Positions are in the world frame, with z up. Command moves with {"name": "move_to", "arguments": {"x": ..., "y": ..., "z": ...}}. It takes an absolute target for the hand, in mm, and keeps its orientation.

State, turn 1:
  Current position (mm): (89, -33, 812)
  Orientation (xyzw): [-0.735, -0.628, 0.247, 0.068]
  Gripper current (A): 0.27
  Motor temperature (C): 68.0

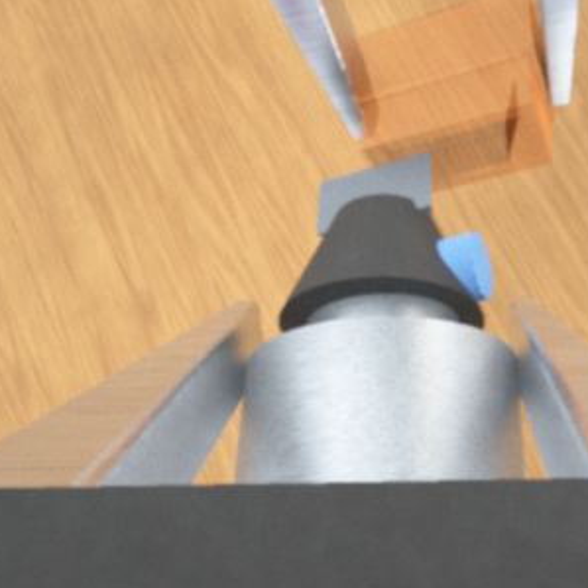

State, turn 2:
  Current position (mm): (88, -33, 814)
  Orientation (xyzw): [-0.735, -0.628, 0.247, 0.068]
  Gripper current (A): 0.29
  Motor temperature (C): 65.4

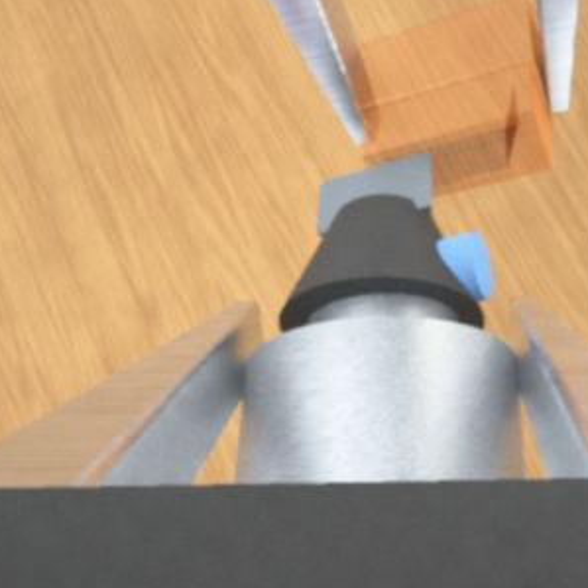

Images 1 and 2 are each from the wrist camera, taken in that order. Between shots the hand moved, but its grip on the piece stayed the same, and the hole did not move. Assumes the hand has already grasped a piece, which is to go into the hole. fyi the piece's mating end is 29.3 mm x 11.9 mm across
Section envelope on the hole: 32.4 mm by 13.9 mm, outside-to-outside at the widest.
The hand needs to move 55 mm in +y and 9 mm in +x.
{"name": "move_to", "arguments": {"x": 97, "y": 22, "z": 814}}
